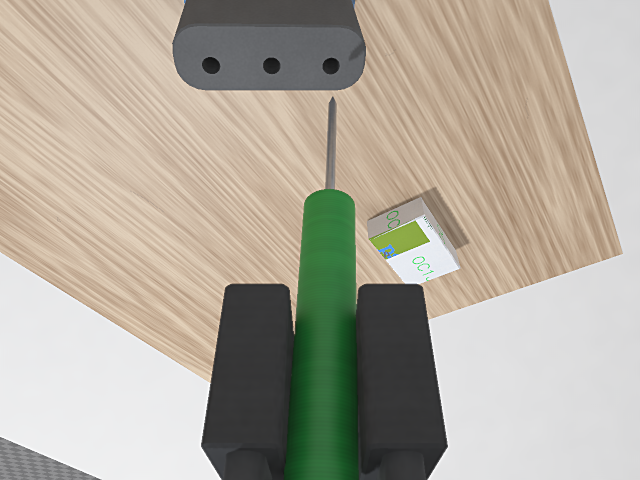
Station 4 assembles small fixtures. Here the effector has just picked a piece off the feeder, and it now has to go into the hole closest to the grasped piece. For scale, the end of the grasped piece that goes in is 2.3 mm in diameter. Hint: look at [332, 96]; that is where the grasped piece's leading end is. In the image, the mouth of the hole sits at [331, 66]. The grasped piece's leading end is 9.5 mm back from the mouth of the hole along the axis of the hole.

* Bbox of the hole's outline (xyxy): [322, 57, 339, 74]
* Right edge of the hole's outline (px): [339, 64]
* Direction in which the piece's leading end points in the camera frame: [0.03, -0.78, 0.62]
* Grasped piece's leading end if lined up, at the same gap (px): [334, 82]
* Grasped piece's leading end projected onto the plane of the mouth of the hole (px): [329, 79]

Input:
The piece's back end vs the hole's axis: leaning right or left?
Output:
Left

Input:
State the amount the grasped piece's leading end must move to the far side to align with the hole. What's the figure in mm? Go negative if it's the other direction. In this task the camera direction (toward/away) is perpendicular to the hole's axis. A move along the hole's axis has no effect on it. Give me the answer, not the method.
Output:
-3.9

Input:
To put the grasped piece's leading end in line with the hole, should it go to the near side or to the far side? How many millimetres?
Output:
Near side, 3.9 mm

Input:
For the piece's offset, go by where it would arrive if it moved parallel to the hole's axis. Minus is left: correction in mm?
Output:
1.1 mm

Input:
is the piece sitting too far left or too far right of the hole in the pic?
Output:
too far left

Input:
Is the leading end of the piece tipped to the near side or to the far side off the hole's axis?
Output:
Near side

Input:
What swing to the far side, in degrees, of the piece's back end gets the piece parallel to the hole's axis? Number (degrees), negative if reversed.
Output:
-5
